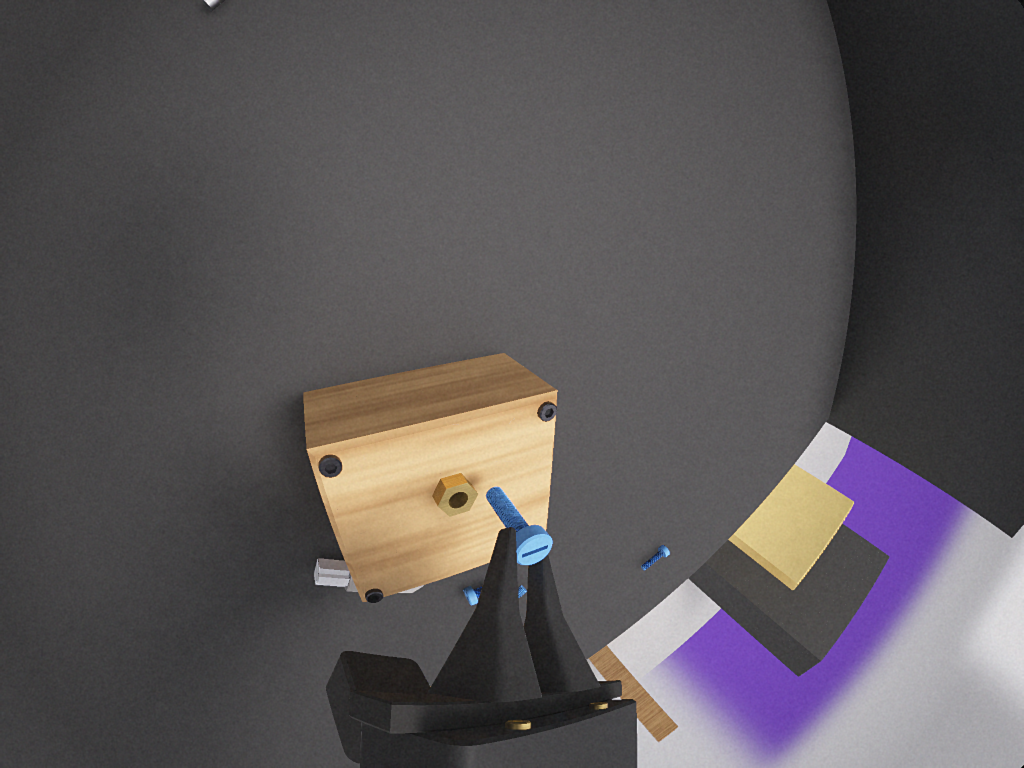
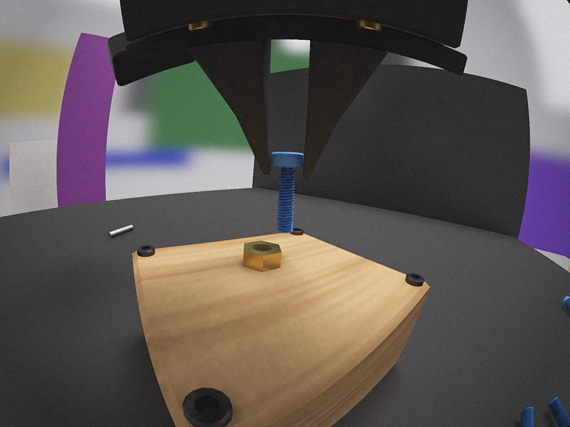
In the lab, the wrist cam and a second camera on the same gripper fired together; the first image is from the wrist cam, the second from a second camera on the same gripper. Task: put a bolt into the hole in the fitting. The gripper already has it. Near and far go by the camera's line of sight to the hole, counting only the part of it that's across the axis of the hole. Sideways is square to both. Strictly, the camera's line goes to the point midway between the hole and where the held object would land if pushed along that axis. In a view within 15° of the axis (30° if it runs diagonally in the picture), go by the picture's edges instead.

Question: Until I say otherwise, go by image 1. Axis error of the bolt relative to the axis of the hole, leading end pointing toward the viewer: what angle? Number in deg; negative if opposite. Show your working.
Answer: If it were straight, the bolt would be seen about 47° from end-on
It's seen about 44° from end-on
Its tail end leans 47 - 44 = 3° toward the viewer, so its leading end points away from the viewer
Final answer: -3
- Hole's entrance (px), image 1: (458, 500)
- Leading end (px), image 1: (493, 493)
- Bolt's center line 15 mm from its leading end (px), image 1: (514, 522)
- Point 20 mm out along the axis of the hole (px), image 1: (484, 541)
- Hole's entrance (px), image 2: (262, 247)
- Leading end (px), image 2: (284, 231)
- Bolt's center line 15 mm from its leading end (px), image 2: (286, 189)
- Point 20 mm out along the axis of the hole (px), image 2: (266, 187)
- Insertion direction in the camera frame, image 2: [-0.09, 0.97, 0.21]
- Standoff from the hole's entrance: 4.0 mm
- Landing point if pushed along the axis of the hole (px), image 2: (283, 241)
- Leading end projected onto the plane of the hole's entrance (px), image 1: (488, 486)

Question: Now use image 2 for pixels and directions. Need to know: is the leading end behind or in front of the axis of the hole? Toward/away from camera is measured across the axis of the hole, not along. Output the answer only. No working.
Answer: Behind
